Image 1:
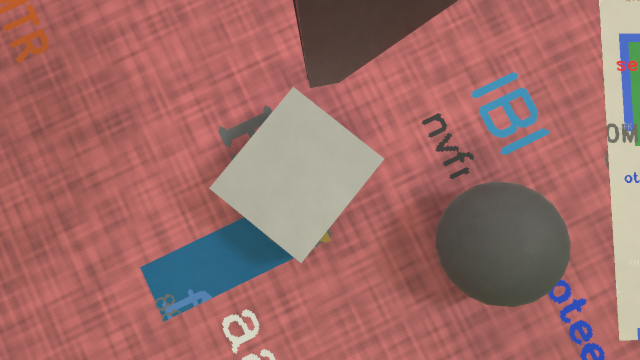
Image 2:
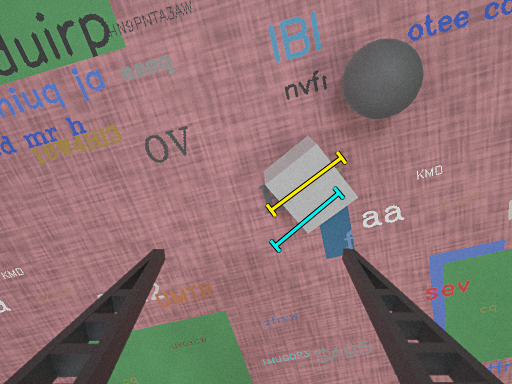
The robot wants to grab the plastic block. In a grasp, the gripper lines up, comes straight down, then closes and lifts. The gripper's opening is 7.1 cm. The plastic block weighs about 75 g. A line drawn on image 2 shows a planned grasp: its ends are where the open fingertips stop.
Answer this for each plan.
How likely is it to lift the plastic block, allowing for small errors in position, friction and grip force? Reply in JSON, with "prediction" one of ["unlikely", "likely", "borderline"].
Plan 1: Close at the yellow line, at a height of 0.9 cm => {"prediction": "likely"}
